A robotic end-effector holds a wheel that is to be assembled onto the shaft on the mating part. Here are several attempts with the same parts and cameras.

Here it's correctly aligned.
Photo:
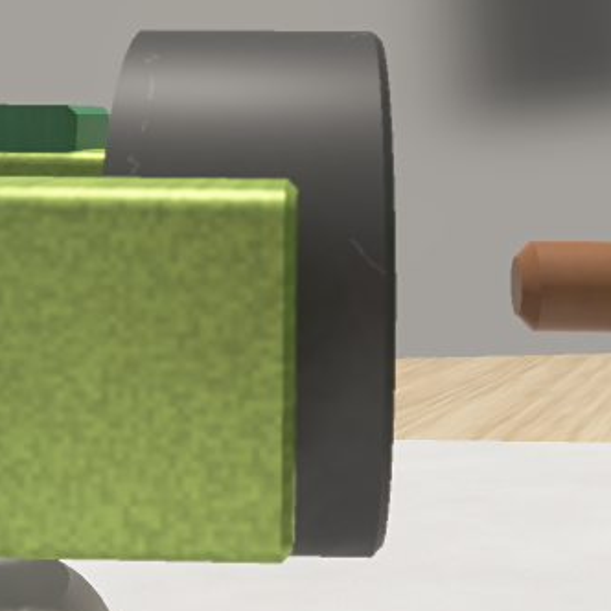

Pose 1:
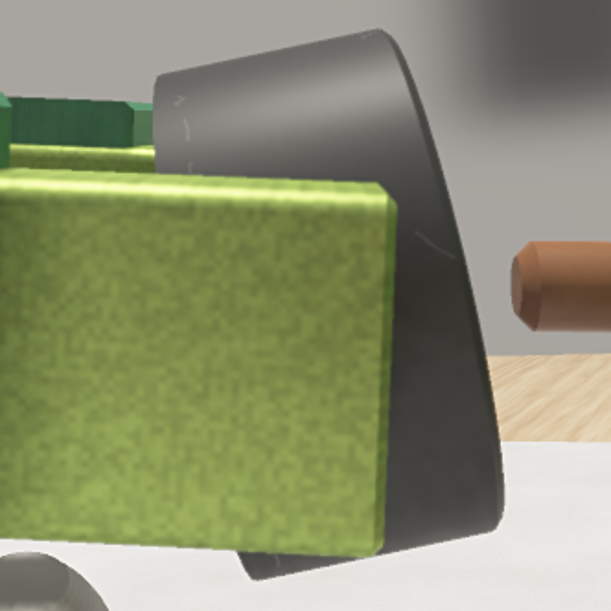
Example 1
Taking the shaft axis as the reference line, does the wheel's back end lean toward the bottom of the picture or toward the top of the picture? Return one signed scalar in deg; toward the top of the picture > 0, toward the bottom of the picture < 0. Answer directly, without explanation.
-12
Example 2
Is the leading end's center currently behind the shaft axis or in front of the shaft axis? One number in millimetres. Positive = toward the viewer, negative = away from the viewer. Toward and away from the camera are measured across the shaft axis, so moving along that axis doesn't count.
-1.9
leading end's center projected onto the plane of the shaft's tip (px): (511, 269)

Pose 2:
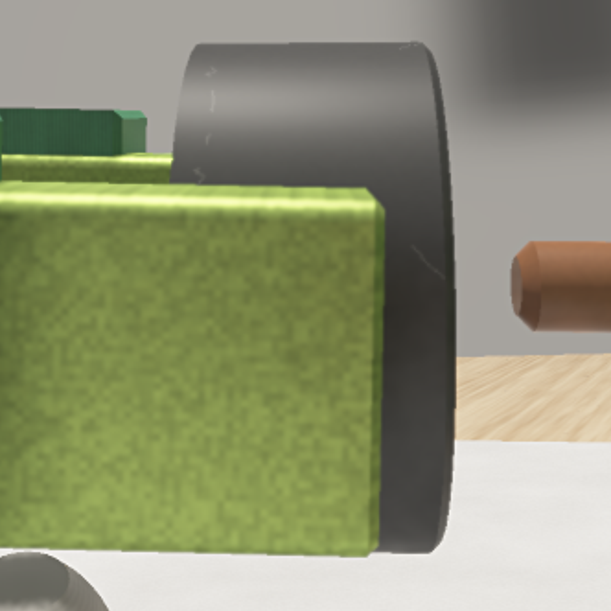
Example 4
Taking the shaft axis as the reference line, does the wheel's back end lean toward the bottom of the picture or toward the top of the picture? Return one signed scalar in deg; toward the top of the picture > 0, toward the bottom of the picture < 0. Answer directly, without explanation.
-1
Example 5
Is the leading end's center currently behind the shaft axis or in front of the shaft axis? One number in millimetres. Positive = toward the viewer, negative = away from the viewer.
-2.8
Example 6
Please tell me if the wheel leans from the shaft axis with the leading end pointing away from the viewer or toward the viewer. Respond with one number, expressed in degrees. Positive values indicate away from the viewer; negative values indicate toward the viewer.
-1
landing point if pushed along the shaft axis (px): (510, 288)

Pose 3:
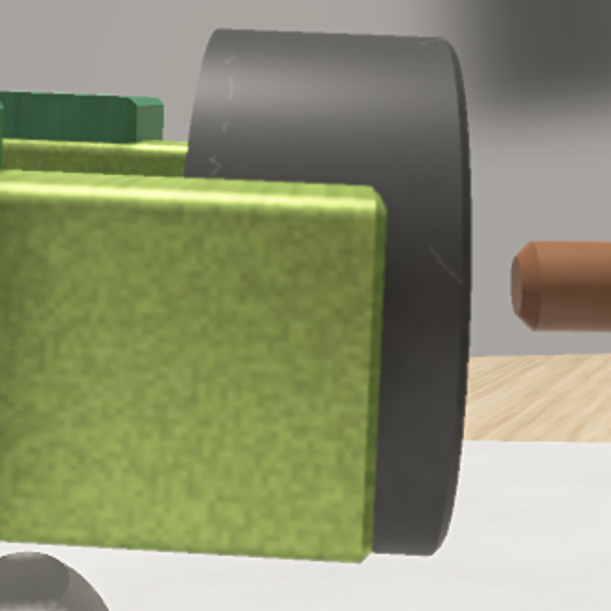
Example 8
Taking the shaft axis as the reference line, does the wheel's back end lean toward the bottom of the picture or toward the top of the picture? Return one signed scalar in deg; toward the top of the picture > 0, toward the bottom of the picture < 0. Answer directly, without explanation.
2
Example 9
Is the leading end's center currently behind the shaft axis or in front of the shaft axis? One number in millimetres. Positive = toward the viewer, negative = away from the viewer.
-1.4
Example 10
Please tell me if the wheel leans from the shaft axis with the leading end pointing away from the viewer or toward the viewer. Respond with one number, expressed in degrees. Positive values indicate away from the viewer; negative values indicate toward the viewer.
-1
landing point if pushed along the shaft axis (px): (513, 287)

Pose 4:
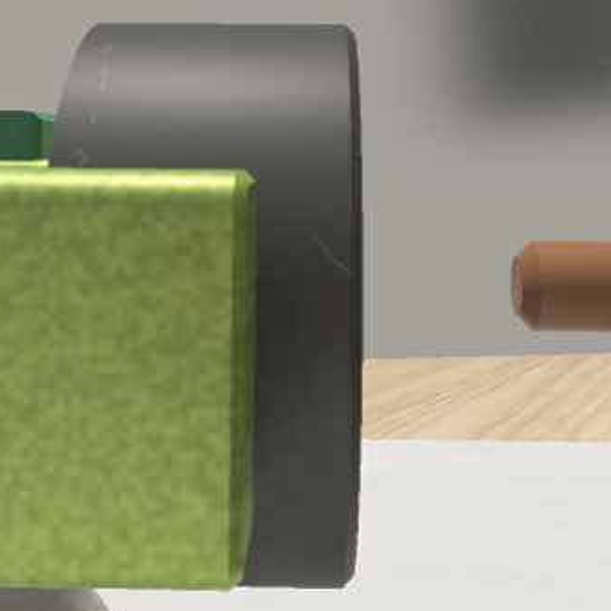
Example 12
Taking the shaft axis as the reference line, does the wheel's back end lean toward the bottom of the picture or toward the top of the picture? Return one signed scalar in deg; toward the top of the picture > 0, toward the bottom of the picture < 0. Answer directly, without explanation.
0
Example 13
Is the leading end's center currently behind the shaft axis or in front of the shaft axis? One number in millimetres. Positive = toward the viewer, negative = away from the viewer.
5.8
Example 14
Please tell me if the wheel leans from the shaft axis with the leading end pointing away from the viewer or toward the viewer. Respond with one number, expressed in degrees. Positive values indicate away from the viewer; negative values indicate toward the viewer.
0
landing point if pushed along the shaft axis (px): (529, 296)

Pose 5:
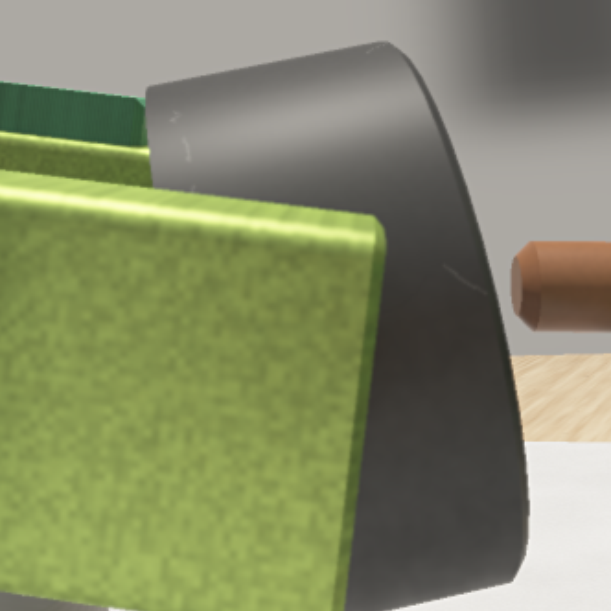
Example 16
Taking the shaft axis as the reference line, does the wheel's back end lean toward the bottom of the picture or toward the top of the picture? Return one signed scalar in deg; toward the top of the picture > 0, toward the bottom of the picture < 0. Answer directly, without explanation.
-12
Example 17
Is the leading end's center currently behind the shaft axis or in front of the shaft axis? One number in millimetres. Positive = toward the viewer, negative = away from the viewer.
3.9
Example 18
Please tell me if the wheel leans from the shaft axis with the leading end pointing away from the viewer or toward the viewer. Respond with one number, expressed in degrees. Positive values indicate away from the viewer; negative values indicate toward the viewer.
3
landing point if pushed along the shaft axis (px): (524, 299)
